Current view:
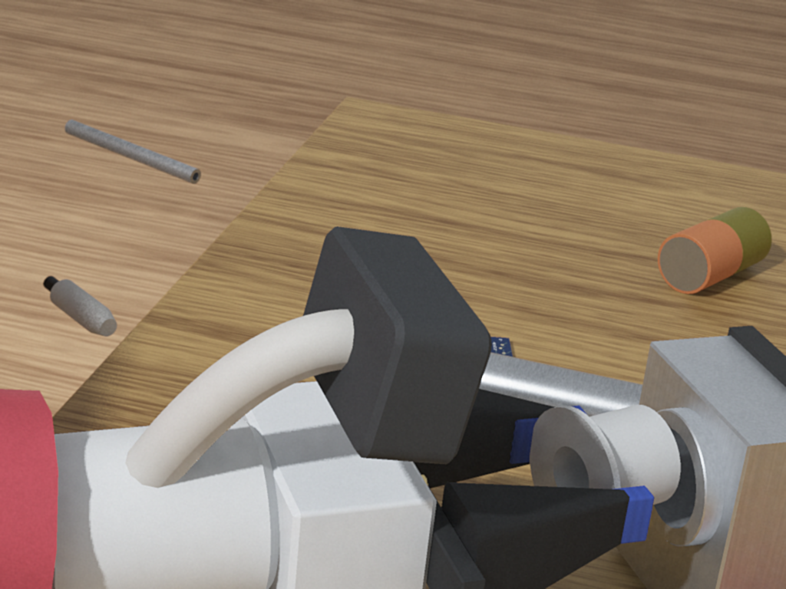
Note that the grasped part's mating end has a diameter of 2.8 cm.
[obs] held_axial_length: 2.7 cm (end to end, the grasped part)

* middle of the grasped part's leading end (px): [646, 453]
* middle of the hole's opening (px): [670, 477]
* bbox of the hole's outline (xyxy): [646, 427, 696, 528]
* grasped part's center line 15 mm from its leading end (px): [604, 465]
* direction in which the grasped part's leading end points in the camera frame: [0.85, -0.17, 0.50]
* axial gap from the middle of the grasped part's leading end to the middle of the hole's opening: 5.8 mm
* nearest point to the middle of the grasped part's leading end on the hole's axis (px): [652, 479]
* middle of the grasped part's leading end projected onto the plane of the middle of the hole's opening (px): [665, 451]
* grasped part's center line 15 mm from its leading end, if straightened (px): [598, 458]
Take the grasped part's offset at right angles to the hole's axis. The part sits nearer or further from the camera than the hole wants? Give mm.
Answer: Further, 1.2 mm.
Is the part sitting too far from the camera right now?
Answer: Yes
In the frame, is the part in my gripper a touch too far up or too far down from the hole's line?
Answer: up
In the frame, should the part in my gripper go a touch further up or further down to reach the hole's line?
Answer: down
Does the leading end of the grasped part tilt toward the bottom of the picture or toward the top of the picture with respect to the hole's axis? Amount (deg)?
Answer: 8 degrees up
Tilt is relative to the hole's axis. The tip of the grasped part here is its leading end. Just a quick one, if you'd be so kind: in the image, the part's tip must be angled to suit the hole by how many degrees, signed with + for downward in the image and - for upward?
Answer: +8°
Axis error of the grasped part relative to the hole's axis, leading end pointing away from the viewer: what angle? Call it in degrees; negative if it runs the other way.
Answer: 10
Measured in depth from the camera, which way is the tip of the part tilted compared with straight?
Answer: Away from the camera
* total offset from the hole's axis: 7.4 mm
